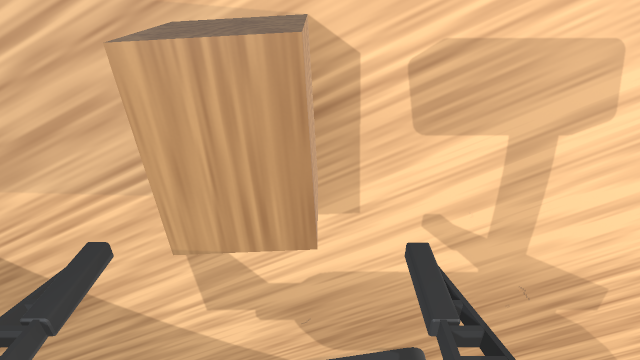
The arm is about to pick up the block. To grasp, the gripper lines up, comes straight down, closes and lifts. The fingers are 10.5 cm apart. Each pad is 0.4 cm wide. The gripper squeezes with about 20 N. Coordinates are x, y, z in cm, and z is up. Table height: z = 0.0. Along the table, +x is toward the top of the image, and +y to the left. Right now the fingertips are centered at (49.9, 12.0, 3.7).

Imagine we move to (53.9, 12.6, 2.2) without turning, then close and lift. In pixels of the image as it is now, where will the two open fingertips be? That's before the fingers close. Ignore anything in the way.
(84, 127) and (392, 127)

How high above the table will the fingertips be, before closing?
2.2 cm

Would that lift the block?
Yes.
